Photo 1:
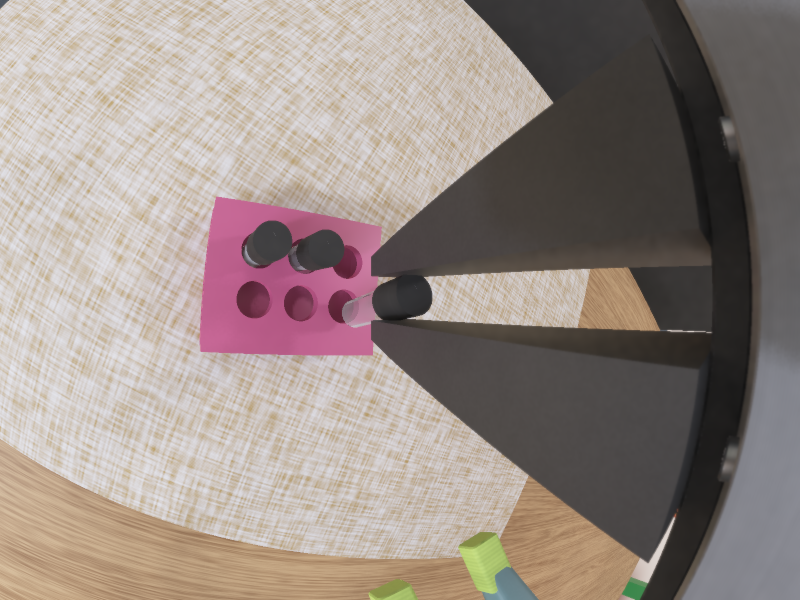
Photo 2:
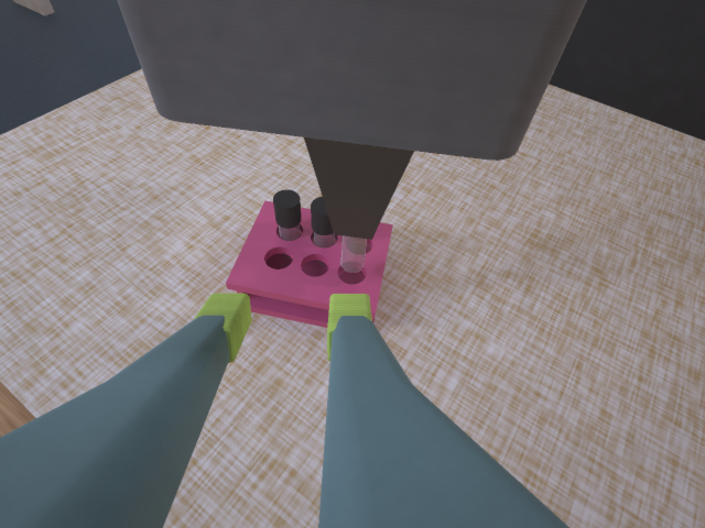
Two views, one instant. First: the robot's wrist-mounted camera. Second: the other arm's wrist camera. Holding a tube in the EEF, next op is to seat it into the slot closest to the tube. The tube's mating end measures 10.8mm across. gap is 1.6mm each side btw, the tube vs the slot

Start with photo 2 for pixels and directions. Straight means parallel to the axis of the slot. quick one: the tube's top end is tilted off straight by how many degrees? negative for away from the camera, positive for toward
-10°
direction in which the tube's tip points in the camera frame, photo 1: [-0.55, 0.17, 0.82]
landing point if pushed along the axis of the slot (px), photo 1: (343, 313)
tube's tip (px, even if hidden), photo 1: (353, 314)
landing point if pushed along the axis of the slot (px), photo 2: (351, 276)
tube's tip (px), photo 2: (352, 265)
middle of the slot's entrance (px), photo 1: (343, 306)
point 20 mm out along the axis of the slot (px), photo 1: (367, 307)
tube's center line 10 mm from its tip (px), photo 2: (353, 249)
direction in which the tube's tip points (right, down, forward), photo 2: [-0.07, 0.73, 0.68]
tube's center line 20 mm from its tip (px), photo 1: (379, 305)
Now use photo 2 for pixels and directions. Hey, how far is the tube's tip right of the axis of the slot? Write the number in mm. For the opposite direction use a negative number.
-0.2
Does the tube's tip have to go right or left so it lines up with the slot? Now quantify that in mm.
0.2 mm right
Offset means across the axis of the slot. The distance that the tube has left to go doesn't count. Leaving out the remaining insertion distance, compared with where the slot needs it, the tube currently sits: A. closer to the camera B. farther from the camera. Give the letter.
A
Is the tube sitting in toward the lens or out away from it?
in
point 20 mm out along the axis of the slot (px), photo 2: (354, 246)
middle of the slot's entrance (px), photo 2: (351, 272)
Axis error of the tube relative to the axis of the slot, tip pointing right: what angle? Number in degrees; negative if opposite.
0
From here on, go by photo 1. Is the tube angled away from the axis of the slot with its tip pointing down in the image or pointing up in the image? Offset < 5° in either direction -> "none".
down
